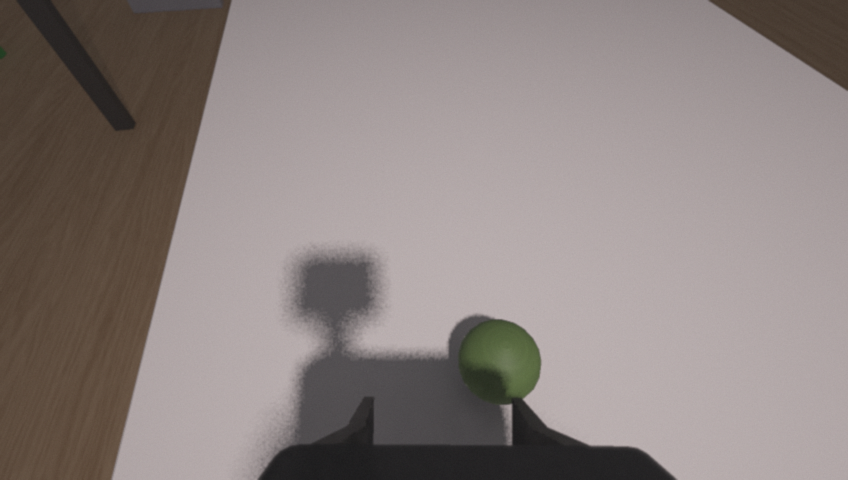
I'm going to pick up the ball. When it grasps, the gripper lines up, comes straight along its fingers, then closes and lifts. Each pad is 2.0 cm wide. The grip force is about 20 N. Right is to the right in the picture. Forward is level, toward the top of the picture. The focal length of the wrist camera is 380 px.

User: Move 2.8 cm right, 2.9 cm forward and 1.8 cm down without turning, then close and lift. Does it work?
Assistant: Yes.

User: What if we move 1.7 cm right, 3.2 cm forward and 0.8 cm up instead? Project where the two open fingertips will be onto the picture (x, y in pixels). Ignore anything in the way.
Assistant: (415, 339) and (542, 340)

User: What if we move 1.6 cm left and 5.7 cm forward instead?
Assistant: (351, 298) and (464, 299)

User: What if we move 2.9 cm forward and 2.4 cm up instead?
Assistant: (374, 331) and (513, 332)

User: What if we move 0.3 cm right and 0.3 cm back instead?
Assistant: (380, 430) and (519, 431)

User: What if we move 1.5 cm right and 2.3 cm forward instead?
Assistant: (410, 365) and (536, 366)
